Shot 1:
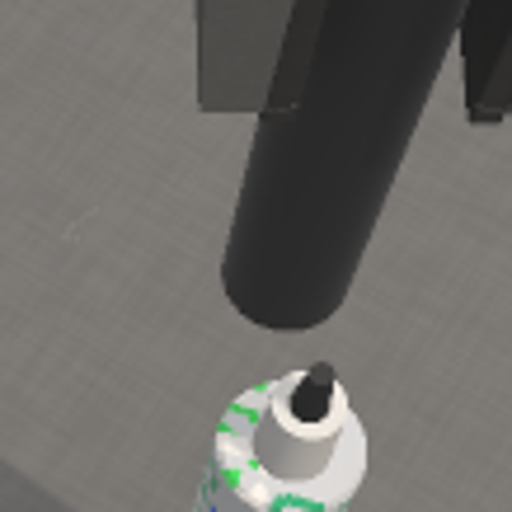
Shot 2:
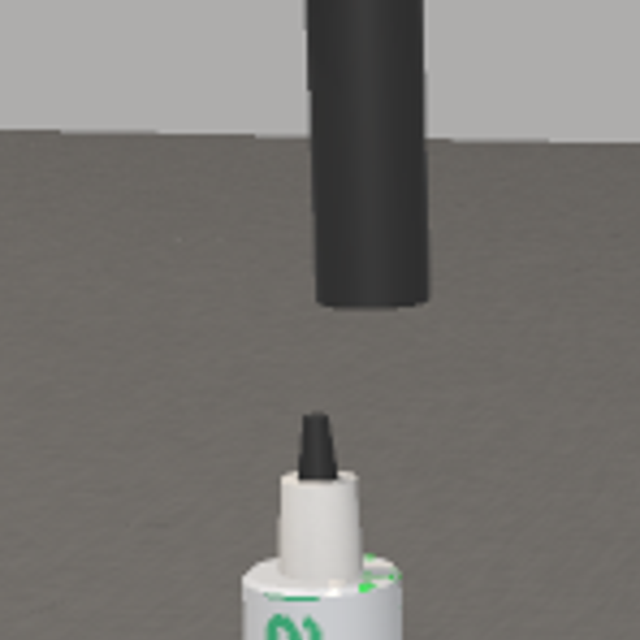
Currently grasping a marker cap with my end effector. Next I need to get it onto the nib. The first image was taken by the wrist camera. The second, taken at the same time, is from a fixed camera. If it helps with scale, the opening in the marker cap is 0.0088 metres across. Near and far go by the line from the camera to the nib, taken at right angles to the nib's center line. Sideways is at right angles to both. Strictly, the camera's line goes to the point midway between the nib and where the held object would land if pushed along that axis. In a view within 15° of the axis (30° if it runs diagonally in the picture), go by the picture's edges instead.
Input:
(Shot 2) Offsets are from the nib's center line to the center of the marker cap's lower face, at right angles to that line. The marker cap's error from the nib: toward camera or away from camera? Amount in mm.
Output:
Toward camera, 2 mm.
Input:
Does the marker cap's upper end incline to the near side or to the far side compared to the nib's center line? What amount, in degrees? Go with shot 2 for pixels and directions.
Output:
2° to the far side
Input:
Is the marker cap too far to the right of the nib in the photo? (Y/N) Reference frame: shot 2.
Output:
Y
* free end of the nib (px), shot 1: [321, 373]
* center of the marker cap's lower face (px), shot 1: [284, 275]
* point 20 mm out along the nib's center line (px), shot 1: [370, 255]
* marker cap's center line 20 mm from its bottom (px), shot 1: [329, 140]
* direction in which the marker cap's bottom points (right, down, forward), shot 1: [0.01, 0.31, 0.95]
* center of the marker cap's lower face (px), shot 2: [373, 302]
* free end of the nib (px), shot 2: [315, 416]
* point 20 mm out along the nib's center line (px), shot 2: [308, 209]
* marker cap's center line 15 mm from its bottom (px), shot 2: [368, 143]
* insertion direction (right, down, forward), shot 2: [0.00, 0.97, 0.24]
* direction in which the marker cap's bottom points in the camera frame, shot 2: [0.01, 0.98, 0.20]
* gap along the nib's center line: 11 mm
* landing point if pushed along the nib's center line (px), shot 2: [377, 418]
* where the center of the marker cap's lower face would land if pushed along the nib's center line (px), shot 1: [263, 340]
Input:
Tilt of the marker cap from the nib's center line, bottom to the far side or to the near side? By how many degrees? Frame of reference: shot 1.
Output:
2° to the far side
